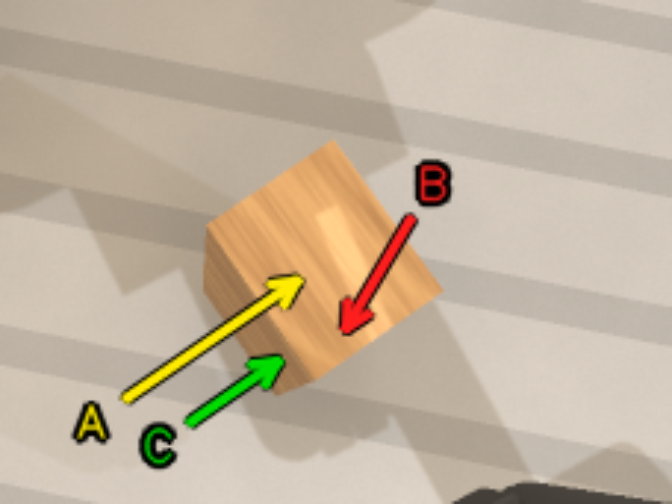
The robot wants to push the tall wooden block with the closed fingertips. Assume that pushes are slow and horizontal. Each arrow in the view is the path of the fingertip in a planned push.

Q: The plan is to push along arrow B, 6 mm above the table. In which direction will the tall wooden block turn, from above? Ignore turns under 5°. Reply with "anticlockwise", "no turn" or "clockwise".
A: clockwise
